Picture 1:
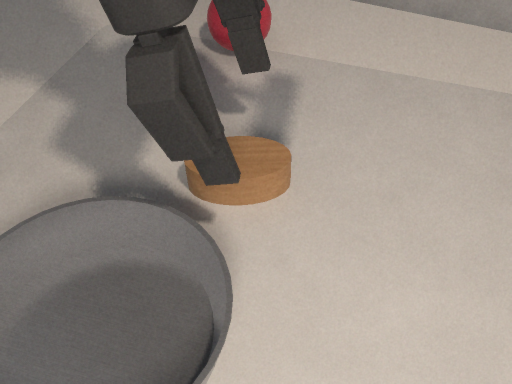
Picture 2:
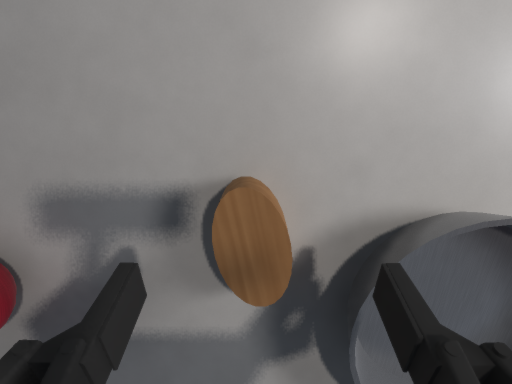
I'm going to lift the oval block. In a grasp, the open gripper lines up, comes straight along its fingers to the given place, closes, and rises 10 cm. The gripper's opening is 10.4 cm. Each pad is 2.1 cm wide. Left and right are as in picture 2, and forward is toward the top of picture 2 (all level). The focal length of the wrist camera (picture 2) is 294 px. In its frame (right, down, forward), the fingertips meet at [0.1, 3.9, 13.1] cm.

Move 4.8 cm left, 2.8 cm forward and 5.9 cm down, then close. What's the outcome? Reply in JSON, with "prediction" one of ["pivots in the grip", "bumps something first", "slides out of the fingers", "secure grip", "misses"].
{"prediction": "bumps something first"}

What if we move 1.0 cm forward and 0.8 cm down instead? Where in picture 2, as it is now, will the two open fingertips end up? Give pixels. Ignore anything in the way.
[147, 250] and [372, 250]

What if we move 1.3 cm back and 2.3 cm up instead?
[124, 342] and [395, 344]

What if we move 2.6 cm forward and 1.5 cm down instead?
[149, 213] and [370, 213]

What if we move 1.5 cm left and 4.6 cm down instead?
[147, 235] and [320, 236]

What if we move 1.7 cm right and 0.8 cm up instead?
[177, 289] and [425, 290]

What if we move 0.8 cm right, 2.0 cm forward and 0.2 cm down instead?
[158, 236] and [399, 236]
